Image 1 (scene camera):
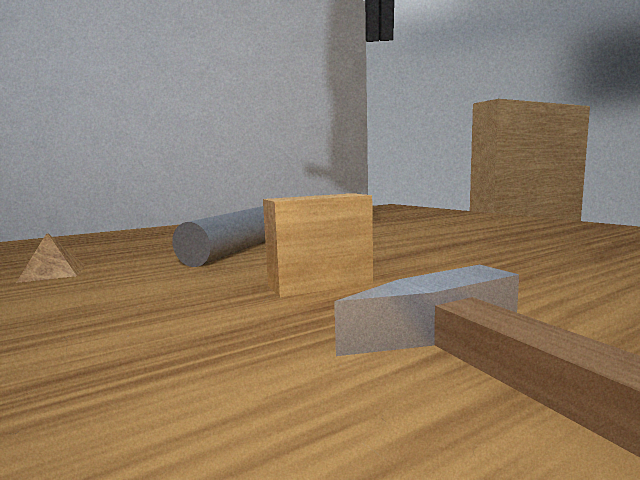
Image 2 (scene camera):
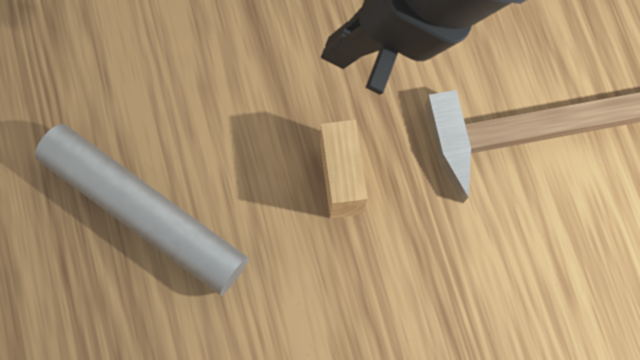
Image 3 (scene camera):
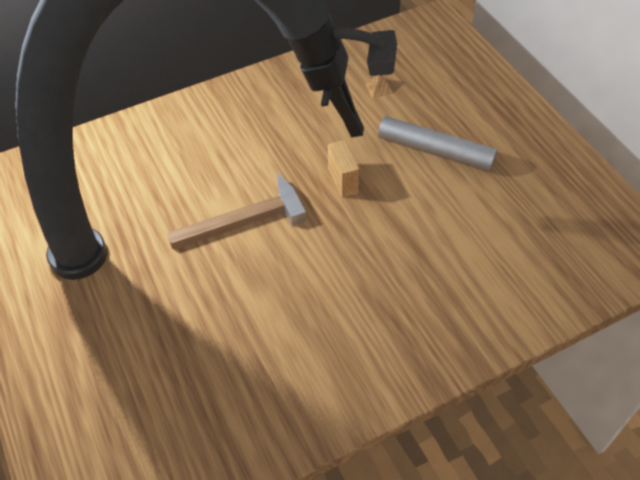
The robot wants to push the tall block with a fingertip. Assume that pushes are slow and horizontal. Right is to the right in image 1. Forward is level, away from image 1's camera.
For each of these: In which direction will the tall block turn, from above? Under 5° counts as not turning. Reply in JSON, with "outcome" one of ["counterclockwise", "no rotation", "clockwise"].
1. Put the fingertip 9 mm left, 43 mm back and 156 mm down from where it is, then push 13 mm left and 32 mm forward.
{"outcome": "counterclockwise"}
